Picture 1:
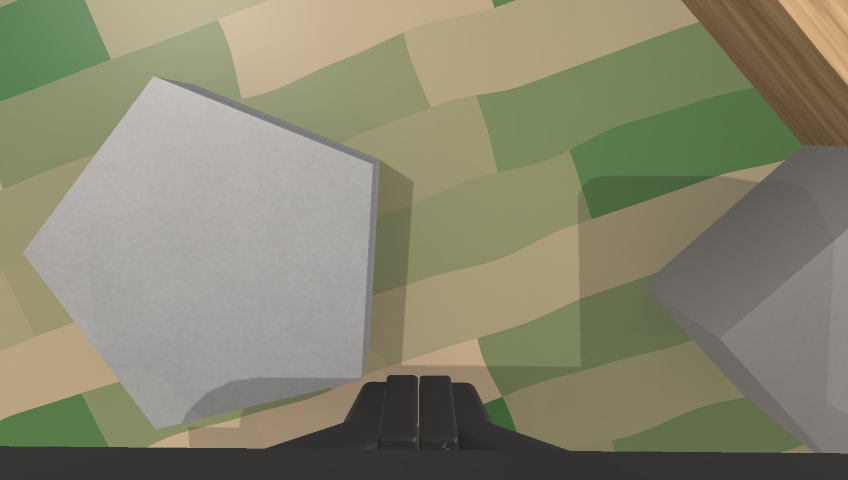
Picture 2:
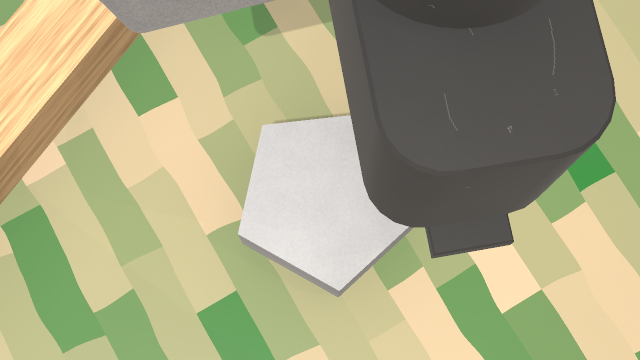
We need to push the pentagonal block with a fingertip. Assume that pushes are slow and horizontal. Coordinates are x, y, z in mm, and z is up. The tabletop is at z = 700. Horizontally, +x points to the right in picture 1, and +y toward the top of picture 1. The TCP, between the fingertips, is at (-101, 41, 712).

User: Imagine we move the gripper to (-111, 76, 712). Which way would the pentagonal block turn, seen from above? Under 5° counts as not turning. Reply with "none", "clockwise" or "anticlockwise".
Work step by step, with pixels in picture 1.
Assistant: The push goes from (418, 440) to (355, 252).
In picture 1, it goes mostly up.
The center of mass is at (230, 255). Projected to the push's height, it's at (225, 258).
The push's line passes right of the center of mass.
Pushing up, right of the center of mass, turns it counterclockwise.
Answer: anticlockwise

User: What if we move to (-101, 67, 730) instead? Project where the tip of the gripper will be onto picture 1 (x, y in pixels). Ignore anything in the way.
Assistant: (417, 334)
